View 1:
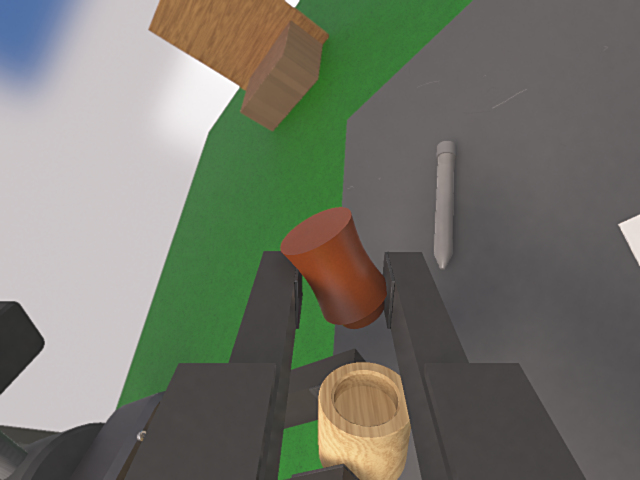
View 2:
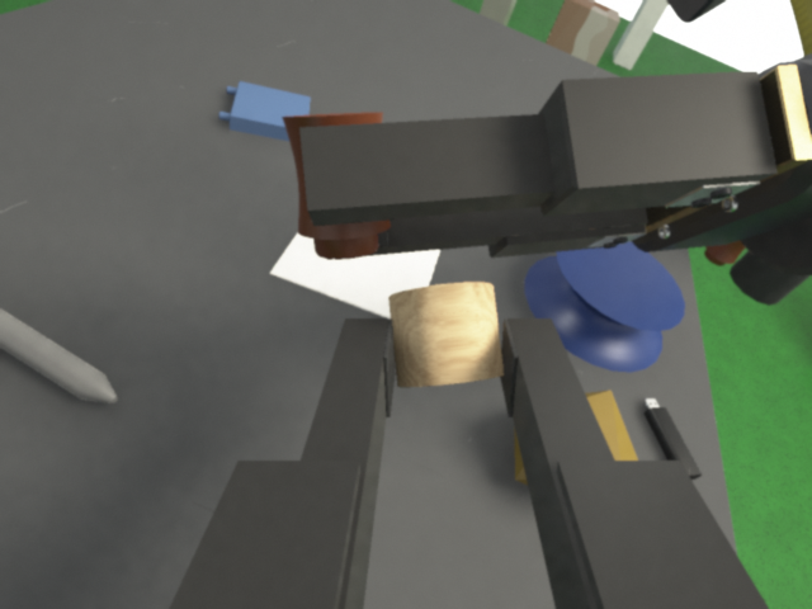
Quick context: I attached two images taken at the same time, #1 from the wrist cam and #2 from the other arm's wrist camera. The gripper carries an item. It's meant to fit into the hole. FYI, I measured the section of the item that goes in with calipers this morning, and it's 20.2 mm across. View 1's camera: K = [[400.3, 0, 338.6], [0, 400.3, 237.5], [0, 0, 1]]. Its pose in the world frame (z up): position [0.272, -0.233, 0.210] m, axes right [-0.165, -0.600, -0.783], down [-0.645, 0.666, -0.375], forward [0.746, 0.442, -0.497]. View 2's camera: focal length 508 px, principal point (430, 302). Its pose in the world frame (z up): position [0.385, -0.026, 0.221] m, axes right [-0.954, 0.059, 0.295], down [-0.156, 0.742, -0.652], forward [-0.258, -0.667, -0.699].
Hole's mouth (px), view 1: (366, 396)
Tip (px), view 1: (362, 311)
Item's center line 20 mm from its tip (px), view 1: (340, 273)
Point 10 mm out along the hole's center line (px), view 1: (367, 375)
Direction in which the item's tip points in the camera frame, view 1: [0.44, 0.79, 0.41]
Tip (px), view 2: (347, 251)
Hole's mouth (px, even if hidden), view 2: (440, 291)
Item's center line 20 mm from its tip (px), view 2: (340, 187)
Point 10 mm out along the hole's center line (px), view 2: (437, 260)
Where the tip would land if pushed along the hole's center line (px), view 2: (351, 299)
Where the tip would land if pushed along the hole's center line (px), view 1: (361, 341)

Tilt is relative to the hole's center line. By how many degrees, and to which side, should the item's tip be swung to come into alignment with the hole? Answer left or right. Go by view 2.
2 degrees, right

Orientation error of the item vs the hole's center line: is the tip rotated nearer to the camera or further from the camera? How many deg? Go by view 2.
Further, 27°

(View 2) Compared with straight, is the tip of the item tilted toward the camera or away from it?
The tip is tilted 27° away from the camera.

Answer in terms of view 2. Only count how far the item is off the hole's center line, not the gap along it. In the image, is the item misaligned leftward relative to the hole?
Yes
